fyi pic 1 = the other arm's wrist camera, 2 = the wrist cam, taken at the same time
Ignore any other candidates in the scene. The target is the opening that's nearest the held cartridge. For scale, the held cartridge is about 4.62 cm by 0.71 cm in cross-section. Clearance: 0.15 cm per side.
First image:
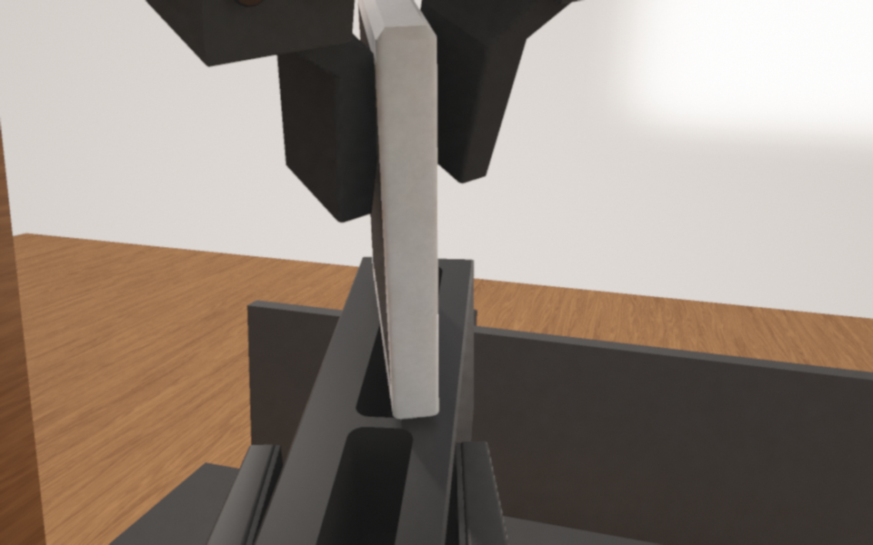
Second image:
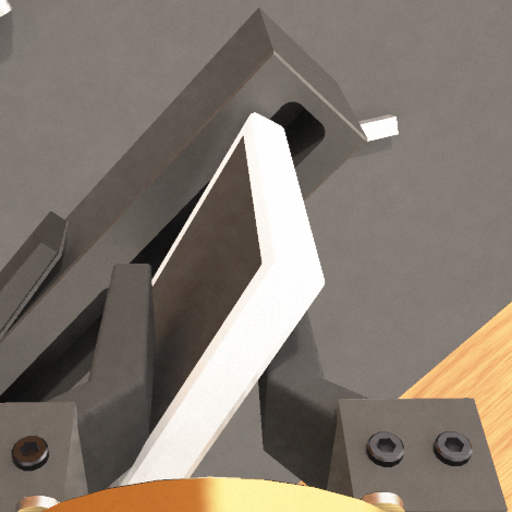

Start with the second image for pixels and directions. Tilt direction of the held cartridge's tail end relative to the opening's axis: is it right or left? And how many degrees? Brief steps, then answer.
Leading end at (207, 219)
50 mm back along its center line: (212, 366)
If it were straight, that would be at (211, 358)
The difference has a component of 0.5 px right
At about 7.03 px/mm, that's 0.5 / 7.03 = 0.1 mm
Its tail end leans asin(0.1 / 50) = 0° that way
=> 0°
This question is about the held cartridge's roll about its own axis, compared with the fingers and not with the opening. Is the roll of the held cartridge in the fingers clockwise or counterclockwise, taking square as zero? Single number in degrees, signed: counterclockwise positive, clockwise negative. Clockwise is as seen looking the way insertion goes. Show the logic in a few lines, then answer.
Across its leading end, its midline runs from (196, 213) to (218, 224)
Square in the fingers, that would run from (195, 219) to (220, 218)
So it's rolled about 29° clockwise
=> -29
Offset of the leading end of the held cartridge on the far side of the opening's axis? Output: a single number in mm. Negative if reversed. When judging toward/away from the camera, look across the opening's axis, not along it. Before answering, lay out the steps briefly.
The second image: leading end at (207, 219), opening at (220, 206)
The first image: leading end at (401, 336), opening at (405, 329)
Let g be the gap along the axis, d the offset away from the second image's camera, and s the offset to the right in the second image
s ≈ -2.5 mm
In the second image it looks 2.3 mm out along the axis: 0.38 g + 0.92 d + 0.02 s = 2.3
In the first image it looks -1.3 mm out along the axis: 0.83 g - 0.46 d + 0.33 s = -1.3
Solving: g = 0.7 mm, d = 2.3 mm
=> +2.3
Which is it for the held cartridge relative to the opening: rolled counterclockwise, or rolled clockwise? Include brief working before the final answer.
Across its leading end, its midline runs from (196, 213) to (218, 224)
Matched to the opening, that would run from (198, 211) to (216, 226)
So it's rolled about 14° counterclockwise
=> Counterclockwise
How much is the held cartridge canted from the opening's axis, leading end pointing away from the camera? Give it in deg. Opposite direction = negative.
-1
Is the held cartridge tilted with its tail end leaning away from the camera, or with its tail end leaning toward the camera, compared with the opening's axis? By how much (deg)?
Away, 1°
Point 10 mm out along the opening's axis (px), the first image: (402, 283)
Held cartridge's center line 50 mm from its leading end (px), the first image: (391, 60)
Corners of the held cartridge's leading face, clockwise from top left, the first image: (378, 276), (402, 274), (431, 416), (400, 419)
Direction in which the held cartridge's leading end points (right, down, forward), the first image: [0.01, 0.86, 0.51]
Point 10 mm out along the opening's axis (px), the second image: (221, 227)
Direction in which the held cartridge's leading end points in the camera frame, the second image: [0.00, -0.47, 0.88]
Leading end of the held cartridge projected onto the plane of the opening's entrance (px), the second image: (207, 217)
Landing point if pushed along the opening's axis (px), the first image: (401, 339)
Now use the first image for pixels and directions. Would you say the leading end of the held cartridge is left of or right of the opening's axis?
Left
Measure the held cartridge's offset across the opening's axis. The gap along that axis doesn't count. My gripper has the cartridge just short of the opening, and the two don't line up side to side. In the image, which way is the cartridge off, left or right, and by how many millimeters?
Left, 0.8 mm
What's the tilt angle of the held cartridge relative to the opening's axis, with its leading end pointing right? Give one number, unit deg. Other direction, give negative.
-1
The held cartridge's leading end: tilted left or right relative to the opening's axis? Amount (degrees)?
Left, 1°
